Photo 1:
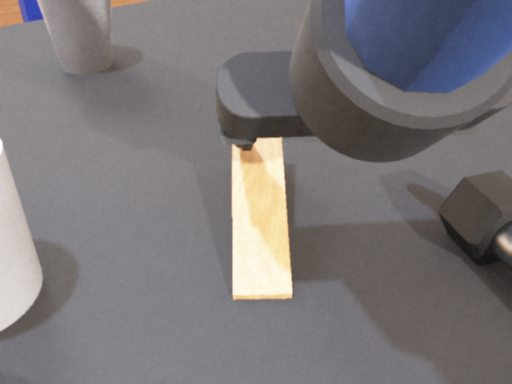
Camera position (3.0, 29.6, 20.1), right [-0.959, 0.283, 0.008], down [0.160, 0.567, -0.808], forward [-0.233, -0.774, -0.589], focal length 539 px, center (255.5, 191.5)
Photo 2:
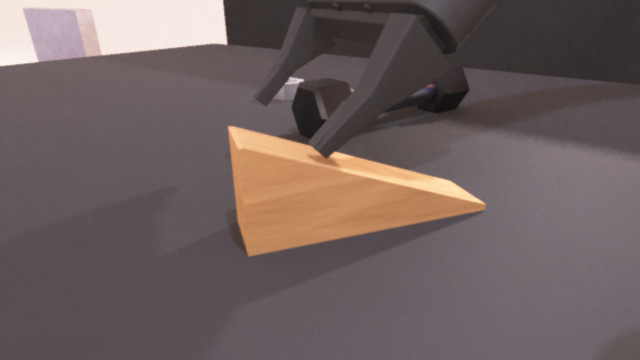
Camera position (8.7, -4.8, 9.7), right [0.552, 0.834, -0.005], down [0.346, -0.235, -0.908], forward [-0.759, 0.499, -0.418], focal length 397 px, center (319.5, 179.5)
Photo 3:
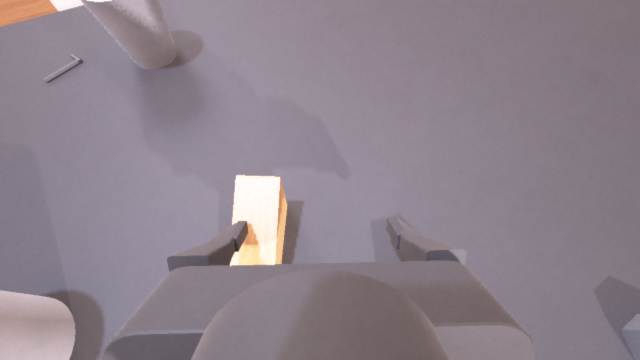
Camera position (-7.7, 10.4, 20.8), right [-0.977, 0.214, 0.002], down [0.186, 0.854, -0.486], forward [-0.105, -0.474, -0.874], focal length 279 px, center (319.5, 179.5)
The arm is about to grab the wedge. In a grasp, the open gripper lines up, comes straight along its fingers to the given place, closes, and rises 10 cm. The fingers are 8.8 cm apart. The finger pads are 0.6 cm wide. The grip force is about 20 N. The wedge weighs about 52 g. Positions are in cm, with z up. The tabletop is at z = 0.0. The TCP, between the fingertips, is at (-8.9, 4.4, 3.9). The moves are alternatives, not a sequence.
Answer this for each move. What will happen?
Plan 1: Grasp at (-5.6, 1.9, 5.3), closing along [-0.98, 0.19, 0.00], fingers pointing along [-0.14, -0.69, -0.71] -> The fingers miss it, and close on air.
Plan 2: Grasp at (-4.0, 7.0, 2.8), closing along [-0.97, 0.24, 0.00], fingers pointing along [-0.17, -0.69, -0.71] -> The fingers miss it, and close on air.
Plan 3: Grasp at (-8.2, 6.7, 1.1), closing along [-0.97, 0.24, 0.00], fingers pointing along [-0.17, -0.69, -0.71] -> A finger hits the wedge on the way in.
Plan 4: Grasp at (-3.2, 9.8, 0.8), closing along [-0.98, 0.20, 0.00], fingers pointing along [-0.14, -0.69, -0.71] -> It's held firmly, and lifts cleanly.
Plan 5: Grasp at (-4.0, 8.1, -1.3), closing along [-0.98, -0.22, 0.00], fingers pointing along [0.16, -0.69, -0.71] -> A finger hits the table on the way in.
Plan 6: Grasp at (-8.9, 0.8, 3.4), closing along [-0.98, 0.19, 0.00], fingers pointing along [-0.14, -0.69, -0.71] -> A finger hits the wedge on the way in.
